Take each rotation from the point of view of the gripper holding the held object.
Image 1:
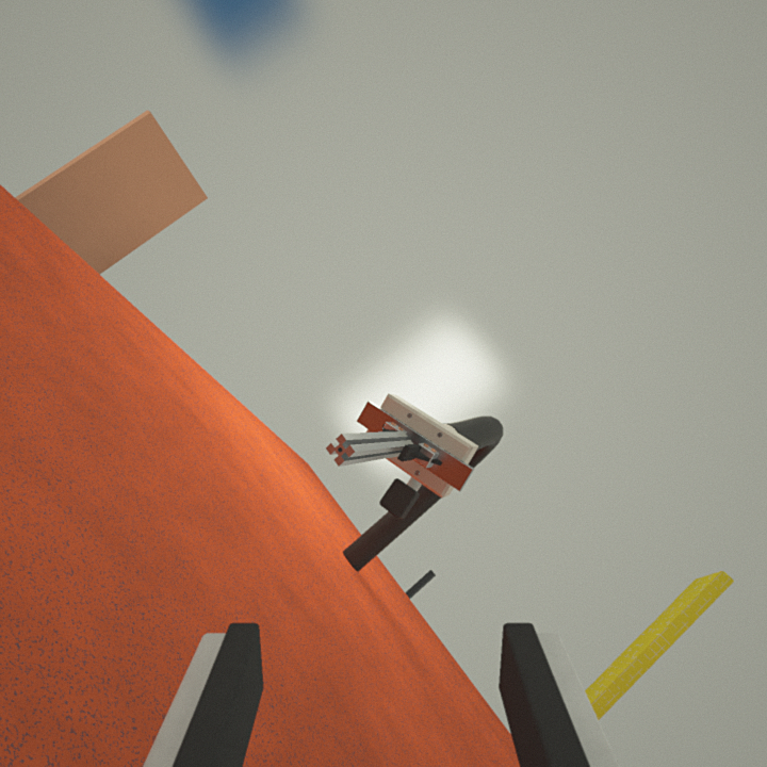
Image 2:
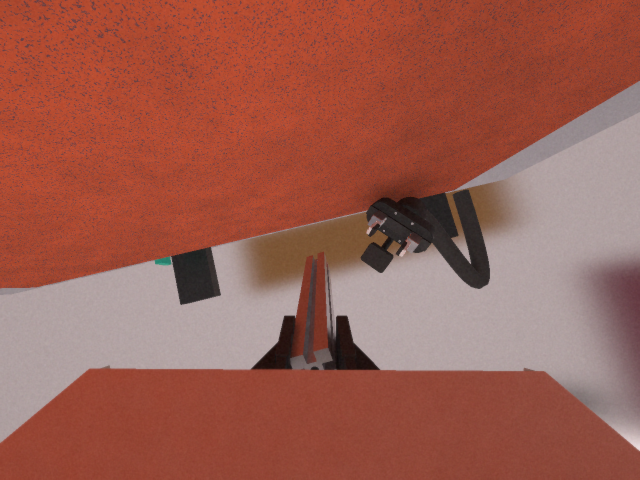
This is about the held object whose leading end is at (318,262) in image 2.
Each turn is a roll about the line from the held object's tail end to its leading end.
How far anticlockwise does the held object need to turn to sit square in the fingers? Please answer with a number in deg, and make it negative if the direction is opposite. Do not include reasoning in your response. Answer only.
-19
